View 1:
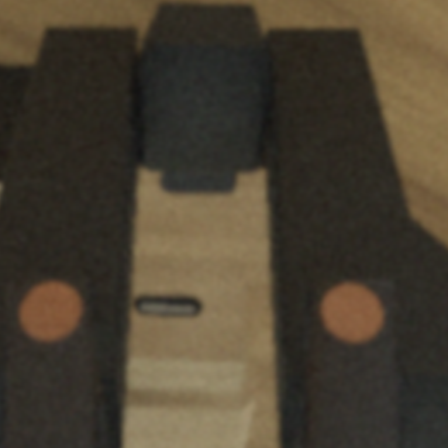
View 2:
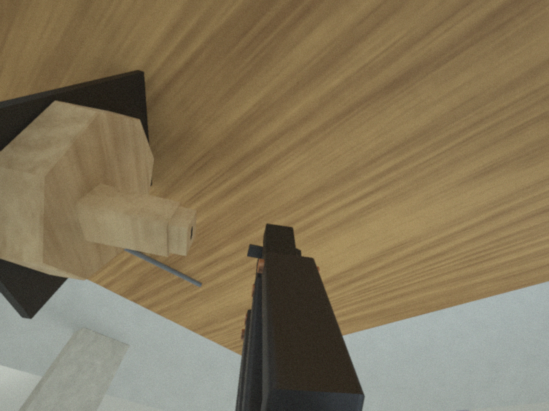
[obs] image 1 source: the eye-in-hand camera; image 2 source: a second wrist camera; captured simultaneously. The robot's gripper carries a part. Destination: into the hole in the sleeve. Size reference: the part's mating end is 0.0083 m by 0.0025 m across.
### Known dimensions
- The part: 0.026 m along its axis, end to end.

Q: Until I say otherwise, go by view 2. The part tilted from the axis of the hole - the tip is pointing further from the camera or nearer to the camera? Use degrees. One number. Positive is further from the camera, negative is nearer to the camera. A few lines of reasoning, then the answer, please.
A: If it were straight, the part would be seen about 93° from end-on
It's seen about 92° from end-on
Its tail end leans 93 - 92 = 1° nearer to the camera, so its tip points further from the camera
Final answer: 1
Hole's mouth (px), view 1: (168, 305)
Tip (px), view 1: (198, 185)
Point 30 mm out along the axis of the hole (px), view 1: (182, 164)
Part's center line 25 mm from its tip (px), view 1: (206, 31)
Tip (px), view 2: (248, 250)
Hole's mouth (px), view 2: (191, 233)
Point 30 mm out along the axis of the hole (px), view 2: (252, 246)
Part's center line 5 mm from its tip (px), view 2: (258, 252)
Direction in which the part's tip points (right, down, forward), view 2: [-0.97, -0.21, -0.09]
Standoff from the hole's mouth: 28.4 mm
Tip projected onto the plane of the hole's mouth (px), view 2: (190, 237)
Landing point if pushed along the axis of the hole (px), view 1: (182, 317)

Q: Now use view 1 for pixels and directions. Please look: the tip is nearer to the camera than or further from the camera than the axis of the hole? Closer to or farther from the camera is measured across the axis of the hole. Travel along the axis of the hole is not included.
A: Nearer

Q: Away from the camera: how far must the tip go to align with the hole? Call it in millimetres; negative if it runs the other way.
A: 1.3
